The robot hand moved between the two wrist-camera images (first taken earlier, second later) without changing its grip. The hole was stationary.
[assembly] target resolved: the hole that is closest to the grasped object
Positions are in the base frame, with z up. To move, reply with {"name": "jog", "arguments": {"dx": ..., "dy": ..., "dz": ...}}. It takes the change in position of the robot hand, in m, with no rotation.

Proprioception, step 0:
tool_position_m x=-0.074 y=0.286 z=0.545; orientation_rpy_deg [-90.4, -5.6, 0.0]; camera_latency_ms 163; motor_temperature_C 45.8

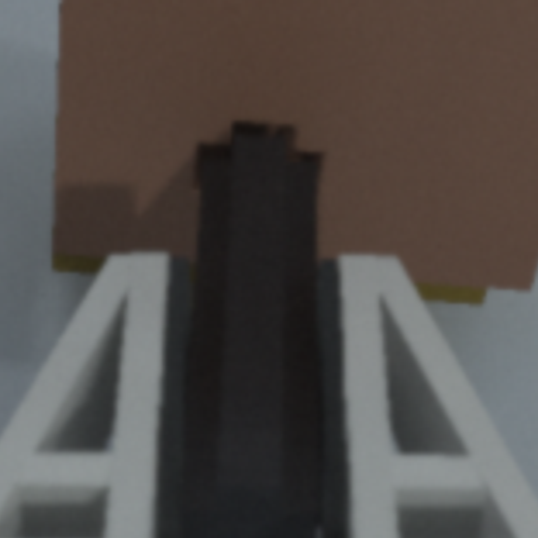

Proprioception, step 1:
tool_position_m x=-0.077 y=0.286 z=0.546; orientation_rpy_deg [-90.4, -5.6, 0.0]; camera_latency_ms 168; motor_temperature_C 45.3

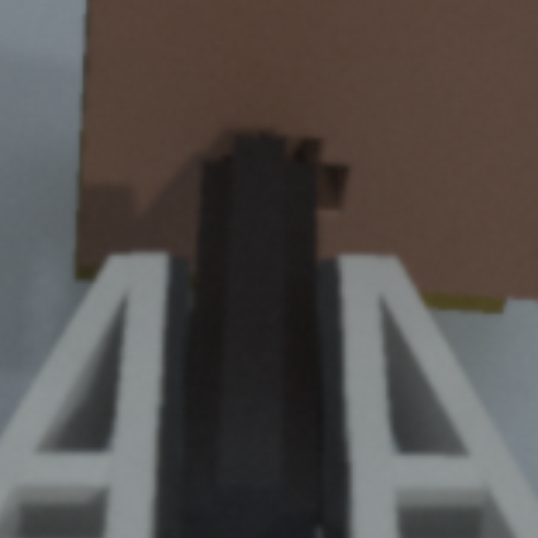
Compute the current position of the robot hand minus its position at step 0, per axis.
x=-0.003 y=0.000 z=0.001
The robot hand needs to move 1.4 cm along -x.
{"name": "jog", "arguments": {"dx": -0.014, "dy": 0.000, "dz": 0.000}}
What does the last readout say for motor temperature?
45.3 C
